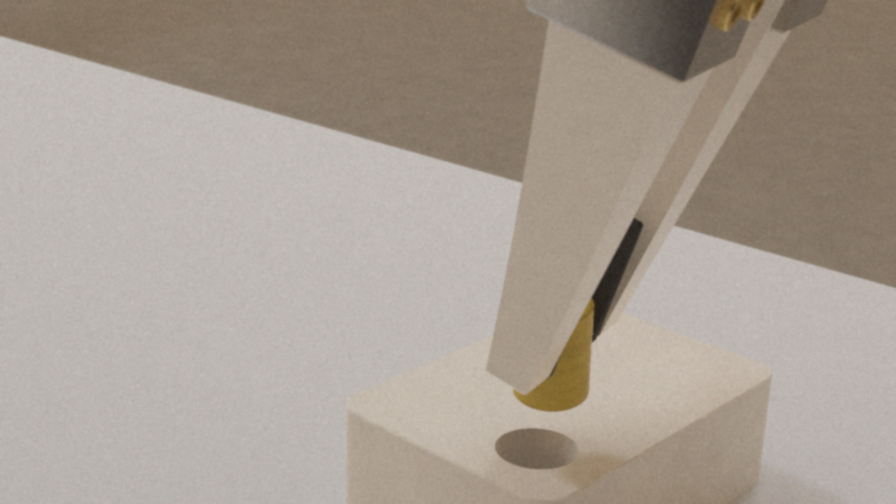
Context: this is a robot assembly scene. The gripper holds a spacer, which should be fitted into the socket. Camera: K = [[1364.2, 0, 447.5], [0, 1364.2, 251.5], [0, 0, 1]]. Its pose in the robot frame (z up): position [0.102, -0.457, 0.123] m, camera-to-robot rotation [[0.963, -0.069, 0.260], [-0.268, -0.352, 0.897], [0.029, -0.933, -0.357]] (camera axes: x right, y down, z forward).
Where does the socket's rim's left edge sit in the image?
[494, 445]

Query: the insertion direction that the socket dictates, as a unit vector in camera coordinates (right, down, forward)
[-0.03, 0.93, 0.36]

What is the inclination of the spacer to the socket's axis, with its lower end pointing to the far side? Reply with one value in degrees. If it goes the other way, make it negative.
11

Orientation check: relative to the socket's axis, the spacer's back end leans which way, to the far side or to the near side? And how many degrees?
Near side, 11°

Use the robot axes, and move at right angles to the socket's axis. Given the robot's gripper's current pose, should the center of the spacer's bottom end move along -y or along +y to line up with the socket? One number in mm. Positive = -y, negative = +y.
-1.3

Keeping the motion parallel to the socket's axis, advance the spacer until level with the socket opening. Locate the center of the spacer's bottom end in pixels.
[546, 451]

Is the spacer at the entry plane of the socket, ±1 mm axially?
No

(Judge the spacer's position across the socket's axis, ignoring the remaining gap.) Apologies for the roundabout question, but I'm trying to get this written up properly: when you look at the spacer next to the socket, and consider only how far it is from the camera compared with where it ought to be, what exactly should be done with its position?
Move it farther from the camera

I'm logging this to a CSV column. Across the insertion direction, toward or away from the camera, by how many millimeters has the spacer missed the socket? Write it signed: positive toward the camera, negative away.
0.8

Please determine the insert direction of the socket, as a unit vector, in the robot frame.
[0.00, 0.00, -1.00]

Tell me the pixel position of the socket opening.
[536, 448]

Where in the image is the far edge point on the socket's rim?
[538, 428]

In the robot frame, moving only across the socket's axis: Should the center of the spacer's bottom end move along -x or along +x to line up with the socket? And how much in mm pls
-x, 1.2 mm

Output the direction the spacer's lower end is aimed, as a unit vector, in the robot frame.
[0.09, 0.16, -0.98]

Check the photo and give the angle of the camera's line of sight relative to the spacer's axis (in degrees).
53°

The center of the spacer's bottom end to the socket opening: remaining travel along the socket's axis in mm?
10.7 mm

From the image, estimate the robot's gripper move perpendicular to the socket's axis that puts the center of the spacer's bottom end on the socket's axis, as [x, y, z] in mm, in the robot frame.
[-1.2, 1.3, 0.0]

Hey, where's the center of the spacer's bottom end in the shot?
[550, 388]

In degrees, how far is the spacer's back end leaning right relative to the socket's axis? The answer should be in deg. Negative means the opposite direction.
-1

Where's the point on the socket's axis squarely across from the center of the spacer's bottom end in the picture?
[540, 385]

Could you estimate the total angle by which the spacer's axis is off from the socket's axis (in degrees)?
11°
